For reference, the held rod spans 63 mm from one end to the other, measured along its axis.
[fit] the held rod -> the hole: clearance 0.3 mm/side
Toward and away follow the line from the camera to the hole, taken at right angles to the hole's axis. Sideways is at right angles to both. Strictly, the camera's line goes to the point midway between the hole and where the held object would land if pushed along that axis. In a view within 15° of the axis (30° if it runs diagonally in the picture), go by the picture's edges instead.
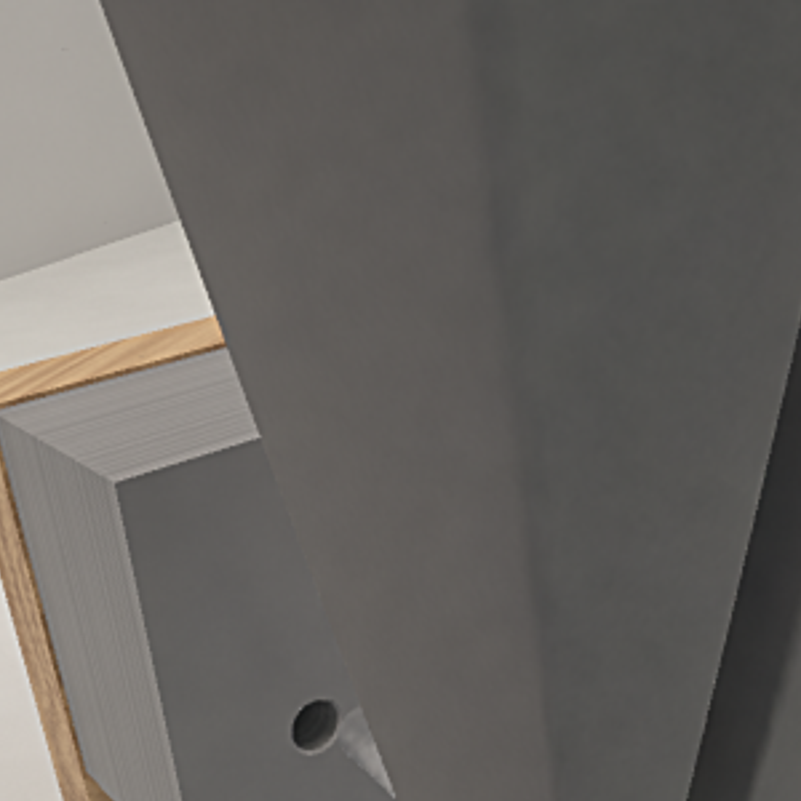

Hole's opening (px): [316, 726]
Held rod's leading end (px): [361, 730]
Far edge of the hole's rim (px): [333, 738]
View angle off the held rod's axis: 41 degrees
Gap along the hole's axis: 12.8 mm
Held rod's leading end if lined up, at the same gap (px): [369, 765]

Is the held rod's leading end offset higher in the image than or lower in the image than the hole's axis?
Higher

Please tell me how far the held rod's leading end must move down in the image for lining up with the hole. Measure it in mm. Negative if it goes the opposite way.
+3.1

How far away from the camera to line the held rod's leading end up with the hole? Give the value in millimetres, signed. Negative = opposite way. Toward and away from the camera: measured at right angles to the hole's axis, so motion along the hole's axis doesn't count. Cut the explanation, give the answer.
+4.8

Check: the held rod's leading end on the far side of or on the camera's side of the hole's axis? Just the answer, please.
Camera's side

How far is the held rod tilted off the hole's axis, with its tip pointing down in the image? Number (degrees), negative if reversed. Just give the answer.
-4
